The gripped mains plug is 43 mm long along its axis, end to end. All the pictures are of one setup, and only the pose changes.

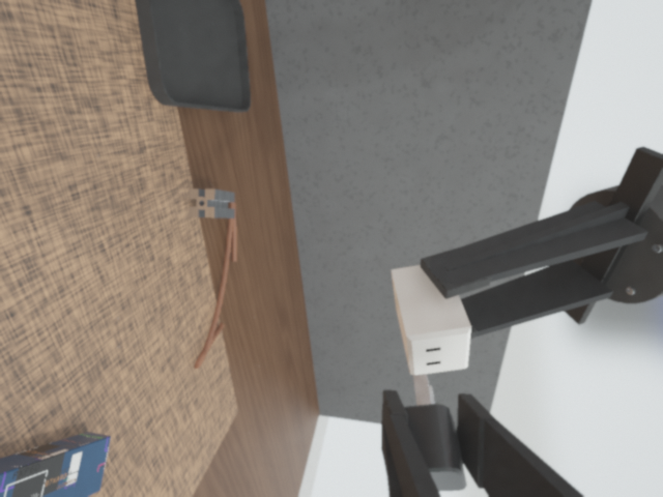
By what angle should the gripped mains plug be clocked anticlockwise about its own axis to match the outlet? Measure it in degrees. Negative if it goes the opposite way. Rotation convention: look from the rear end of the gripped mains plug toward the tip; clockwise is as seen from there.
-10
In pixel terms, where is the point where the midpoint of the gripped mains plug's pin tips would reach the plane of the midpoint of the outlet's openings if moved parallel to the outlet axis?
(417, 359)
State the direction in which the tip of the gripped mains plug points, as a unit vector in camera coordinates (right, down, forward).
[0.04, -0.70, 0.71]

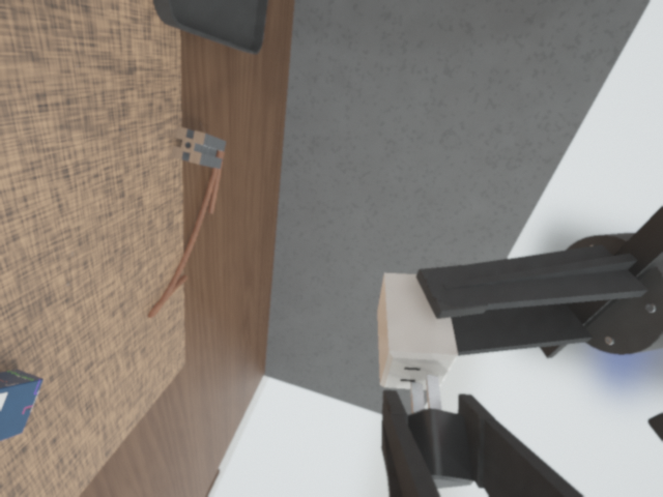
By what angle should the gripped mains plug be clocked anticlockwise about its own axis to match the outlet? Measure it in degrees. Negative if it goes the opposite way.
23
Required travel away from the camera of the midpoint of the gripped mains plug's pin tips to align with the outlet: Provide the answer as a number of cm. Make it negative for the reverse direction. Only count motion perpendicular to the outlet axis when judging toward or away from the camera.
-0.38
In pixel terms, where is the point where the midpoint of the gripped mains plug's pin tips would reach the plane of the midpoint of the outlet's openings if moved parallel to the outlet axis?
(423, 377)
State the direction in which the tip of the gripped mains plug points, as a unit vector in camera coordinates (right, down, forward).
[0.07, -0.78, 0.62]

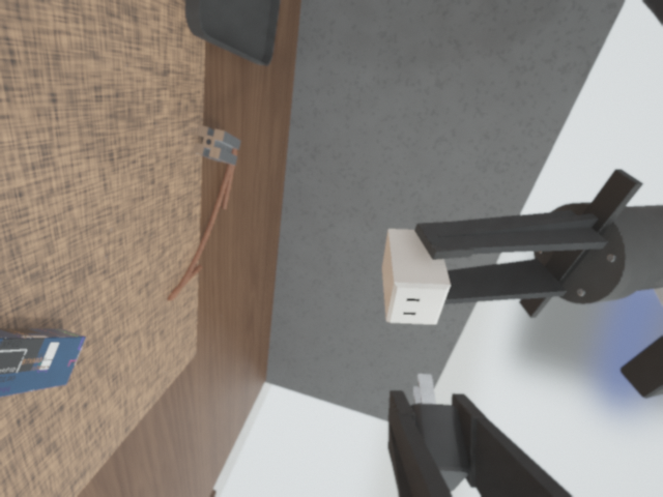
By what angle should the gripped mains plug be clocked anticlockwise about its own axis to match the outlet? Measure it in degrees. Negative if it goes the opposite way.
0
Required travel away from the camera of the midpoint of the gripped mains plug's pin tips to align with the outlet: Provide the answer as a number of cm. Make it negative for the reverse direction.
0.00
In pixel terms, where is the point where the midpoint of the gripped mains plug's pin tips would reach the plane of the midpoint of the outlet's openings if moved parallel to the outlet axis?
(411, 306)
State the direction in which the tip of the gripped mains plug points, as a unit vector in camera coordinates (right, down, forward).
[0.04, -0.69, 0.73]

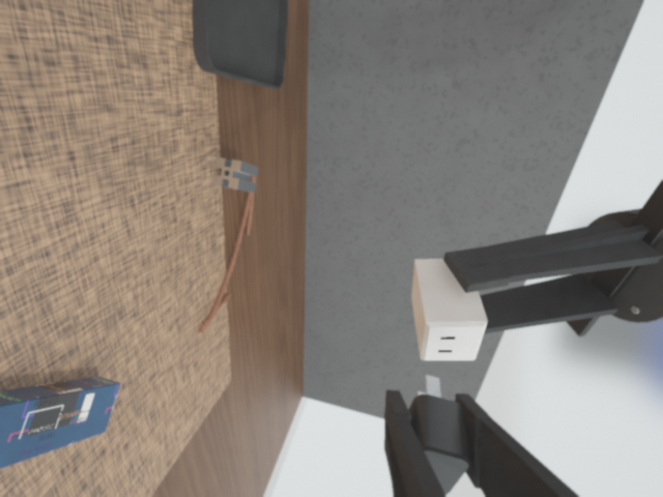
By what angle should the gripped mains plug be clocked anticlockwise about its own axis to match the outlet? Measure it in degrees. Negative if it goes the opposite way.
15
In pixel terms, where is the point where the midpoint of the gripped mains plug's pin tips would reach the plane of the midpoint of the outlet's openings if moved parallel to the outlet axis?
(421, 344)
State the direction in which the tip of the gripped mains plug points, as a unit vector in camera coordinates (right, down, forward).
[0.17, -0.51, 0.84]

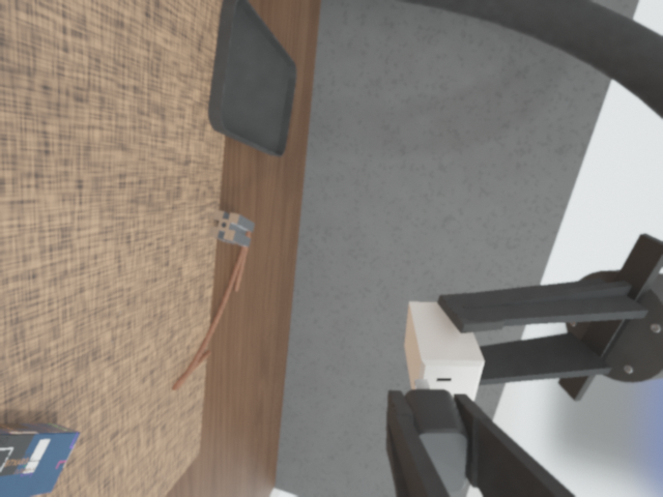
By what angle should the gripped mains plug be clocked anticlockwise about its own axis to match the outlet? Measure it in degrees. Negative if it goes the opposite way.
-2
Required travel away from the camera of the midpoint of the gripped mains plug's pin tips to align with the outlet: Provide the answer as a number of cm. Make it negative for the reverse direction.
0.63
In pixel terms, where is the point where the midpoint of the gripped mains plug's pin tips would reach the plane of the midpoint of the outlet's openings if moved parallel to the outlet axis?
(418, 383)
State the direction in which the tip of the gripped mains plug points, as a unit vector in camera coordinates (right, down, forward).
[0.05, -0.29, 0.96]

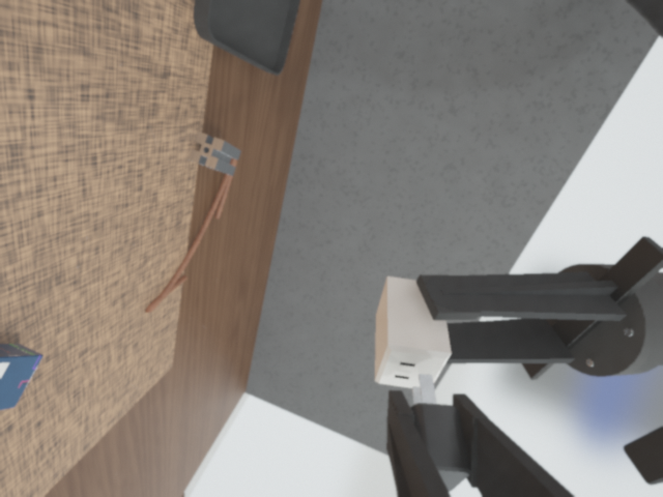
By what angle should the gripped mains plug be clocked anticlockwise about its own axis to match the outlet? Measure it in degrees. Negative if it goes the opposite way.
-1
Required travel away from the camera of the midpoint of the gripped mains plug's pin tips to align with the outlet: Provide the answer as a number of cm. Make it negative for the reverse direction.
0.28
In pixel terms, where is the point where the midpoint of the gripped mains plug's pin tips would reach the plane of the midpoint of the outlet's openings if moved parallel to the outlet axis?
(420, 368)
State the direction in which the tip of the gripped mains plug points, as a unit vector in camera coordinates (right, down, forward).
[0.04, -0.69, 0.73]

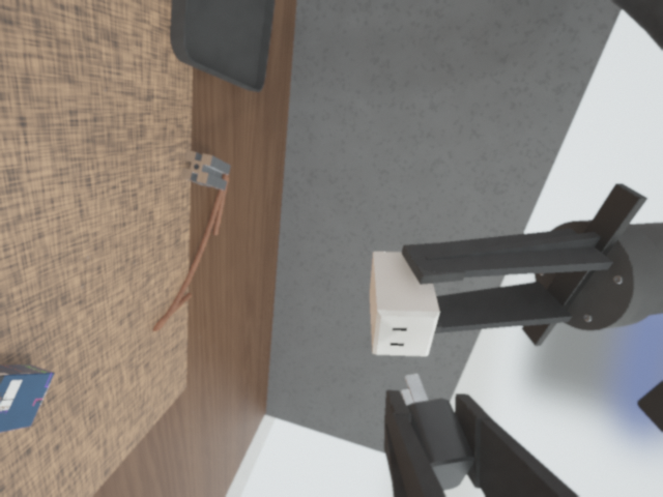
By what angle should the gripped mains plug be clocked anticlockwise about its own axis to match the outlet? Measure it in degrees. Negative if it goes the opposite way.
1
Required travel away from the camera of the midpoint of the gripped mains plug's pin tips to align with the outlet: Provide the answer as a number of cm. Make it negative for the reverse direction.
-0.82
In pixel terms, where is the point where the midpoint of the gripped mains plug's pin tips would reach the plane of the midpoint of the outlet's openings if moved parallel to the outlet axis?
(404, 346)
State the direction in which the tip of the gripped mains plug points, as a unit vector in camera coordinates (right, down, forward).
[-0.16, -0.62, 0.77]

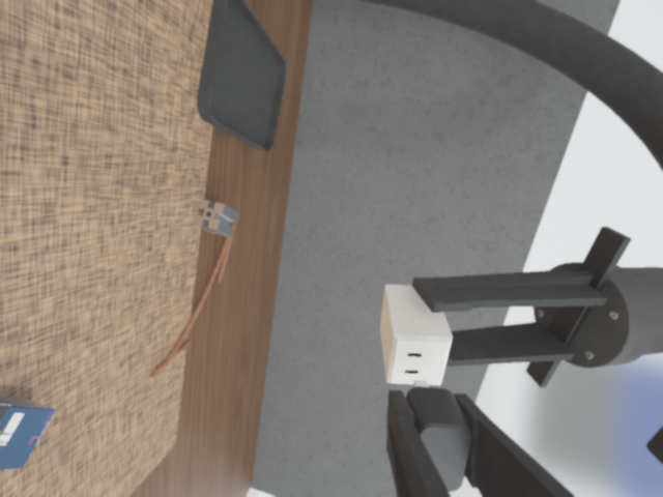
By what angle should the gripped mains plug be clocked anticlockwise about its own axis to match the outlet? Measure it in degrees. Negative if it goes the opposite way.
4
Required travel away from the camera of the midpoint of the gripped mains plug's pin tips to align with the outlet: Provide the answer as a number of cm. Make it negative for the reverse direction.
-0.19
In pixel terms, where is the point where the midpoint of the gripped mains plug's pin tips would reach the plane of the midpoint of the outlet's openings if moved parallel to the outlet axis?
(412, 366)
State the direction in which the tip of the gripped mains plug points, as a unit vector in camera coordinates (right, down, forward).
[0.02, -0.24, 0.97]
